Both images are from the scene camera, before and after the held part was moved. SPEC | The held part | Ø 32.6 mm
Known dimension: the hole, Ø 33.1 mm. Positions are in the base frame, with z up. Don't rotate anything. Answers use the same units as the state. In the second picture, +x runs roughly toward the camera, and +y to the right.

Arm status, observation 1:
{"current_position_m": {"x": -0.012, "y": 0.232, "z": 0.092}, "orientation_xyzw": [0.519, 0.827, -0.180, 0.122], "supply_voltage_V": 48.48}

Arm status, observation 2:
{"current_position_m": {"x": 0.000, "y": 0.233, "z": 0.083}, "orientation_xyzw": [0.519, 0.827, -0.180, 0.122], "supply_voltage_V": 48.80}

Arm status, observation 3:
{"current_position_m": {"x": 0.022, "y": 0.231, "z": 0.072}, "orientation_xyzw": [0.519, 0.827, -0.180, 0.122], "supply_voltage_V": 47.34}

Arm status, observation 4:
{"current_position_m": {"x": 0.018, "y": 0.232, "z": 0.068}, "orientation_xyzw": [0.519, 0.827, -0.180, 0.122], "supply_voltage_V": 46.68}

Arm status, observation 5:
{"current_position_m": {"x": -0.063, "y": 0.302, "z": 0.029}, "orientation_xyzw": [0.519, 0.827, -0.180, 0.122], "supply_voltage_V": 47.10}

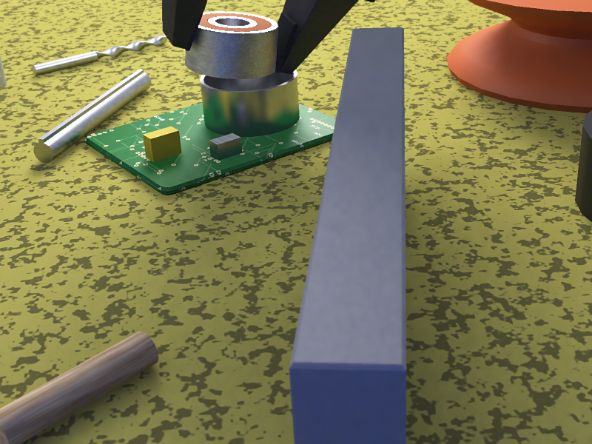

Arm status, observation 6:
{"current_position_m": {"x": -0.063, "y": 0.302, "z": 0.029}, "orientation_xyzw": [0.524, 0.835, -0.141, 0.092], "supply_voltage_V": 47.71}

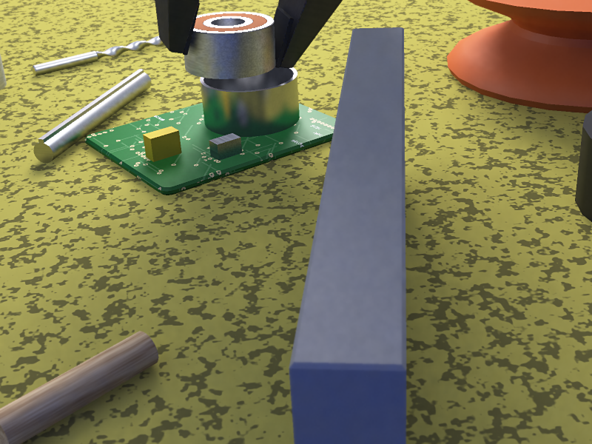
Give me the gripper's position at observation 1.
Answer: {"x": -0.012, "y": 0.232, "z": 0.092}
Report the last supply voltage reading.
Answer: 47.71 V
